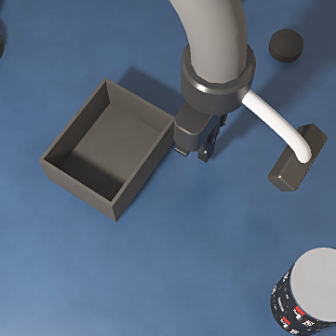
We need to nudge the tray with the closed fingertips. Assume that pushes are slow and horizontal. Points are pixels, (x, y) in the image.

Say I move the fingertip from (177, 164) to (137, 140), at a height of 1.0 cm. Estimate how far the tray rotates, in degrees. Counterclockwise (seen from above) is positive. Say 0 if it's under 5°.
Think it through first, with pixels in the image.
In the image, it goes mostly left.
The center of mass is at (111, 151). Projected to the push's height, it's at (112, 155).
The push's line passes above the center of mass.
Pushing left, above the center of mass, turns it counterclockwise.
Answer: 16
